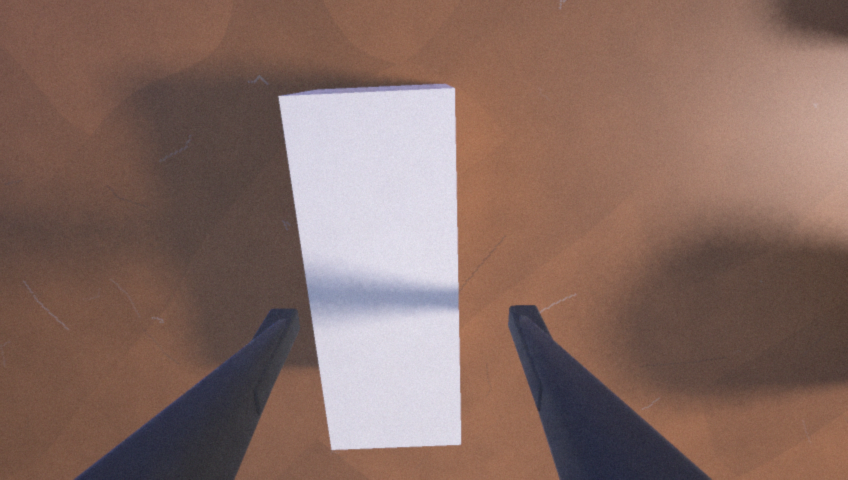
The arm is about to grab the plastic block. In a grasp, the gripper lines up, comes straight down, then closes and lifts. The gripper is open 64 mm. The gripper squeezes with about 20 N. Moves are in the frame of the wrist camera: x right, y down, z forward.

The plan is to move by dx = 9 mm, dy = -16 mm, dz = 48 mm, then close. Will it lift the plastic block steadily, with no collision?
No
